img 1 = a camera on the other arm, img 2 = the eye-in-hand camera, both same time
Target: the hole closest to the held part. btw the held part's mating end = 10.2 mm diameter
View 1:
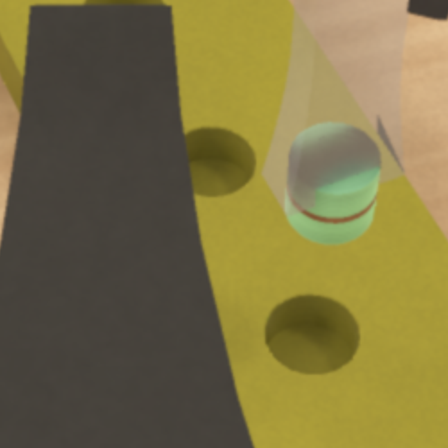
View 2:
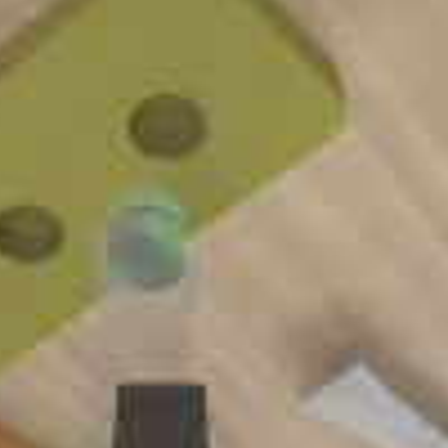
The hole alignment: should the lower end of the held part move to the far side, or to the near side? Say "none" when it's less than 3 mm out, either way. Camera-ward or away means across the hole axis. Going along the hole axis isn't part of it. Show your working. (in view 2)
View 2: leading end at (146, 217), hole at (167, 128)
View 1: leading end at (329, 210), hole at (312, 333)
Let g be the gap along the axis, d the offset away from view 2's camera, and s the offset to the right in view 2
s ≈ -2.9 mm
In view 2 it looks 11.9 mm out along the axis: 0.55 g + 0.83 d + 0.01 s = 11.9
In view 1 it looks 0.4 mm across the axis (right is positive): -0.98 d - 0.18 s = 0.4
Solving: g = 21.5 mm, d = 0.1 mm
So: none

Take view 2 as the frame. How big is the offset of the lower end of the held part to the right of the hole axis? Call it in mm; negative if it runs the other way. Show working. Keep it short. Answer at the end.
Leading end at (146, 217), hole at (167, 128)
Gap along the axis ≈ 21.2 mm
Pushed straight in, it lands at (147, 128)
Its miss has a component of 19.9 px left
Scale that way ≈ 6.85 px/mm
Offset = 19.9 / 6.85 = 2.9 mm
So: -2.9

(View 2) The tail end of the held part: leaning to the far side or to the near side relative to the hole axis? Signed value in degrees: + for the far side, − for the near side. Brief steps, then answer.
Leading end at (146, 217)
30 mm back along its center line: (144, 372)
If it were straight, that would be at (144, 372)
The difference has a component of 0.0 px to the far side
At about 6.13 px/mm, that's 0.0 / 6.13 = 0.0 mm
Its tail end leans asin(0.0 / 30) = 0° that way
So: 0
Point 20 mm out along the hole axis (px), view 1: (323, 236)
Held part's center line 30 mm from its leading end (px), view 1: (348, 34)
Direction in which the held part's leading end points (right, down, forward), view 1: [0.02, 0.63, 0.77]
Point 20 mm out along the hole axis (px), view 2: (168, 210)
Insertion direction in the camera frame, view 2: [0.00, -0.66, 0.75]
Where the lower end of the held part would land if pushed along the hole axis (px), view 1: (317, 314)

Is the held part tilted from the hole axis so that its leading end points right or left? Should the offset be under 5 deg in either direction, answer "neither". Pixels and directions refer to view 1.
neither
